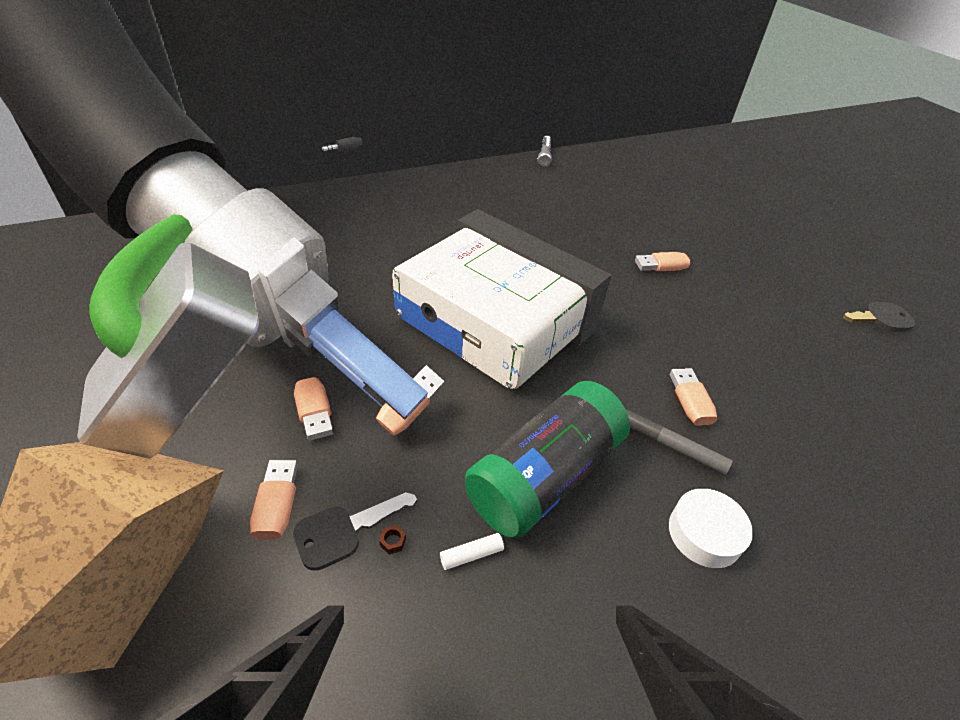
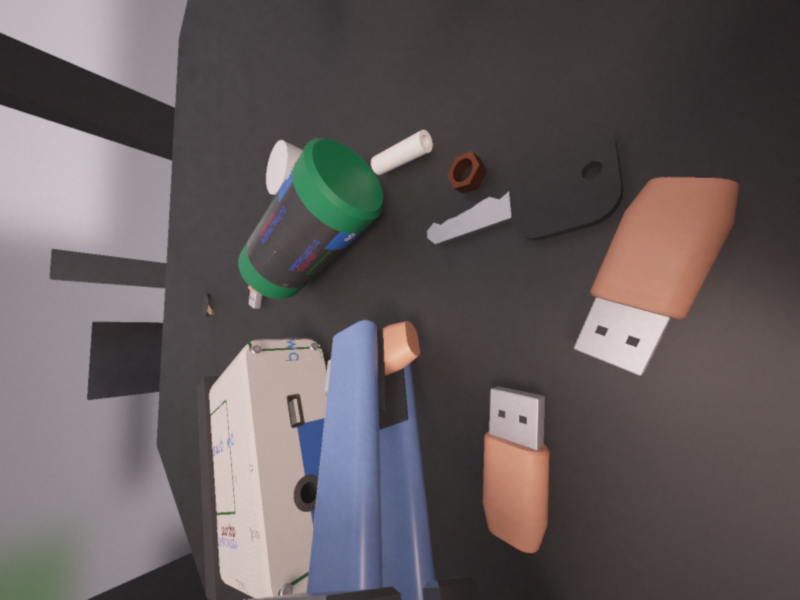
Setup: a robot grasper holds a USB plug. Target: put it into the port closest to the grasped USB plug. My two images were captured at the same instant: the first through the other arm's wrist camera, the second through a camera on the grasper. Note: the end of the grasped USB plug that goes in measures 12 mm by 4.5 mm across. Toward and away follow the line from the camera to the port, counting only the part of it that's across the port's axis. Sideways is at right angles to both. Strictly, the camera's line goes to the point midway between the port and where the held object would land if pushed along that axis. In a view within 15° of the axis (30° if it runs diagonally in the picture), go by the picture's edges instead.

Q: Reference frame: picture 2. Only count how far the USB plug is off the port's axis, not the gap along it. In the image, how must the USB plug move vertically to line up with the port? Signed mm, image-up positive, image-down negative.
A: -3.9 mm
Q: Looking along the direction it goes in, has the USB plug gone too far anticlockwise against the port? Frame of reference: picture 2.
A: No
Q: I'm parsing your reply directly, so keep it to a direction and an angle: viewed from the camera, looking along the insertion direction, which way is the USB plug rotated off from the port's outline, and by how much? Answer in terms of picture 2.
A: clockwise 24°
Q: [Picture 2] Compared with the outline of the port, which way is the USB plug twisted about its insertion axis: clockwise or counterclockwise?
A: It's twisted clockwise.
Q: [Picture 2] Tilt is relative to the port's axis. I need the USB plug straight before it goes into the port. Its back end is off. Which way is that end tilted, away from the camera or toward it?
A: Away from the camera.
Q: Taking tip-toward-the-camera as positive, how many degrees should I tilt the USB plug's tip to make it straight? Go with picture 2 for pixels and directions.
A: -15 degrees
